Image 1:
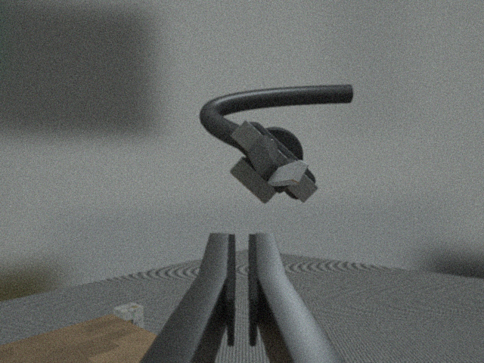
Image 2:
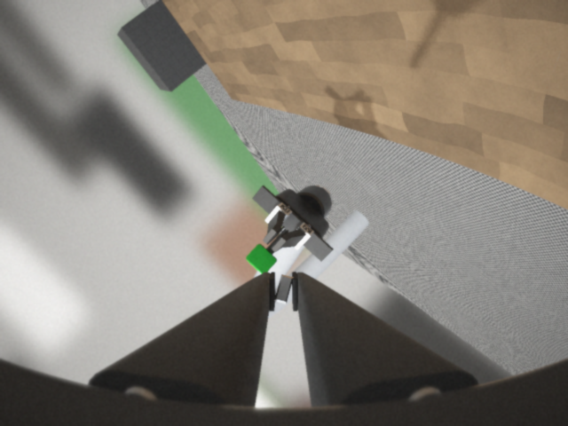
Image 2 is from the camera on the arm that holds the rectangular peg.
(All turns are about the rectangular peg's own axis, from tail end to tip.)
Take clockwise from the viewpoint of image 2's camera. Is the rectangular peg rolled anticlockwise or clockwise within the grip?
Clockwise
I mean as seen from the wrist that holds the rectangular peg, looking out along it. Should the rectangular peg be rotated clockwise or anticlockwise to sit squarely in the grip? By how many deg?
15° anticlockwise
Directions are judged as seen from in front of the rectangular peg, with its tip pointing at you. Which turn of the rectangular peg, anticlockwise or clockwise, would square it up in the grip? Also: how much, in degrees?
15° clockwise
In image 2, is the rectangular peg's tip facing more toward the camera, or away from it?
Away
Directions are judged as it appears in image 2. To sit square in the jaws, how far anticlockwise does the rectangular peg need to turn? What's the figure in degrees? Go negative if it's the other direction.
15
